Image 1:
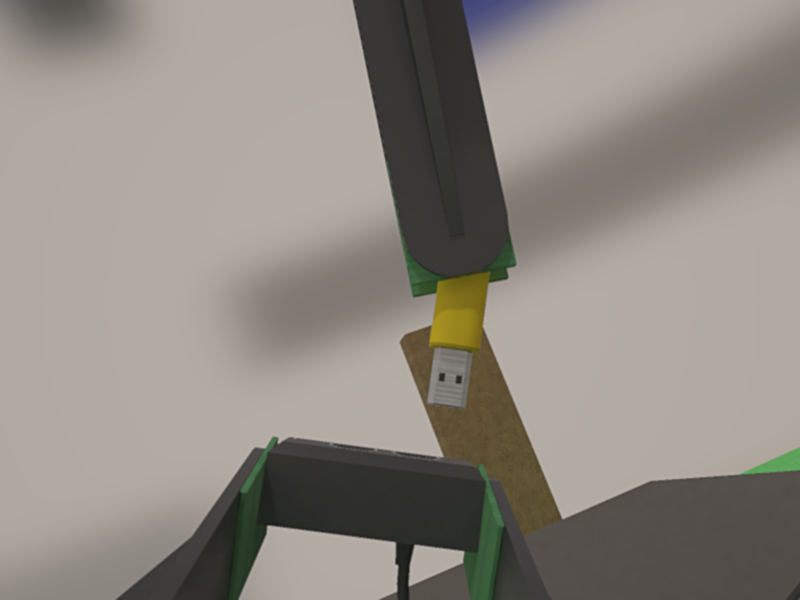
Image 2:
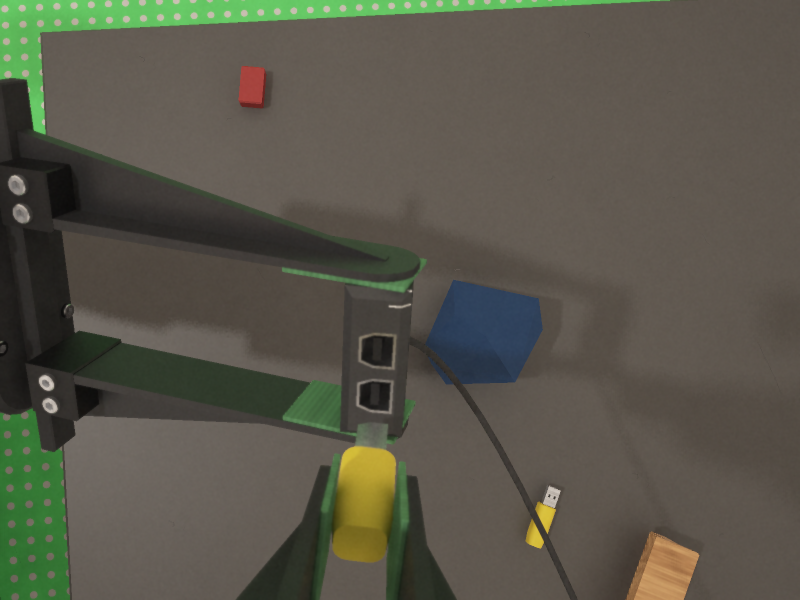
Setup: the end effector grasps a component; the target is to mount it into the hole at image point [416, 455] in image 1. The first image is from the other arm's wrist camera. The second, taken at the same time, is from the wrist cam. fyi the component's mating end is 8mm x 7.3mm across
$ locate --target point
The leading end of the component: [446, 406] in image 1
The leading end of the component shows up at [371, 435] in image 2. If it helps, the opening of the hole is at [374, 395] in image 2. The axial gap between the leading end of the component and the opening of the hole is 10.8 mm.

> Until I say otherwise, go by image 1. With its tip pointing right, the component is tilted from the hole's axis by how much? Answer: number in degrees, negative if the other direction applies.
-1
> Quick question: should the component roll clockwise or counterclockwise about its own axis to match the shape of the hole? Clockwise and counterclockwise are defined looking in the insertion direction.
counterclockwise
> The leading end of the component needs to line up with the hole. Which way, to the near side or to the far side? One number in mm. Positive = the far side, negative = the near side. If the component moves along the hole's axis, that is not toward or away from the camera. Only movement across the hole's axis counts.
-1
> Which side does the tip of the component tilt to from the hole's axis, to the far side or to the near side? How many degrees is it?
2 deg to the near side
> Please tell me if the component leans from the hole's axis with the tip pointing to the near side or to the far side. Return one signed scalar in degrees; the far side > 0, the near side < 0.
-2
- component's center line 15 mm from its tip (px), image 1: [455, 336]
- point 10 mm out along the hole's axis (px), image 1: [422, 407]
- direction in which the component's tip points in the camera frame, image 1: [-0.15, 0.98, -0.16]
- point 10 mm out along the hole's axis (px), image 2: [370, 416]
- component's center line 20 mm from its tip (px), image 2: [365, 486]
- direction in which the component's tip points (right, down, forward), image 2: [0.03, -0.41, 0.91]
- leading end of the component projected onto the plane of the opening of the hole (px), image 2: [375, 411]
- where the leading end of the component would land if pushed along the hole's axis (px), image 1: [439, 458]
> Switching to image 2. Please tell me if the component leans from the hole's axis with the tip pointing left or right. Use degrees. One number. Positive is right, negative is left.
-2
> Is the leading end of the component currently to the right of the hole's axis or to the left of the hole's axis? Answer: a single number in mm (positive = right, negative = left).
+1
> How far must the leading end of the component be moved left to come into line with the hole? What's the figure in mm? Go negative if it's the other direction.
+1
